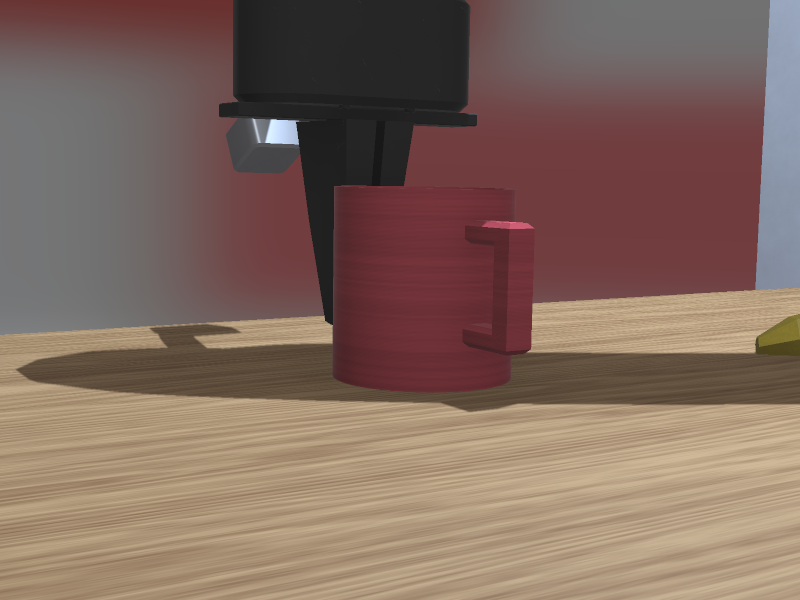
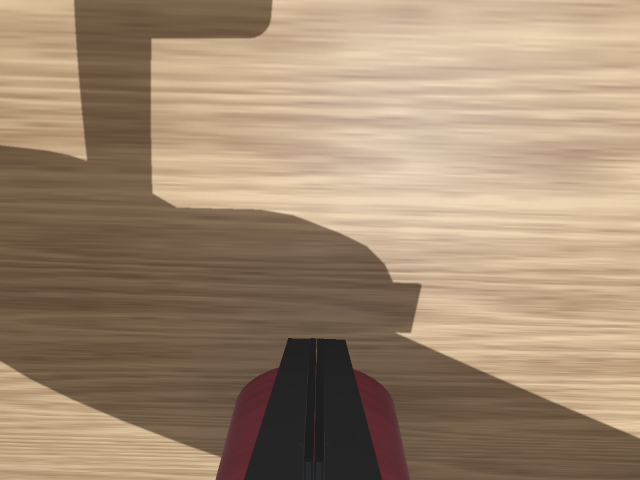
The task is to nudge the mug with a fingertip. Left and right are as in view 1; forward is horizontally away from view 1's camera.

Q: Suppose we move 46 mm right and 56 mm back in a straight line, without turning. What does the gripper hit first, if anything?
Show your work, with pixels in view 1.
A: Path of the gripper's tip: (351, 325) to (454, 344)
Height above the table: 14 mm to 14 mm
After 3 mm, a finger hits the mug at (374, 185).
Answer: The mug
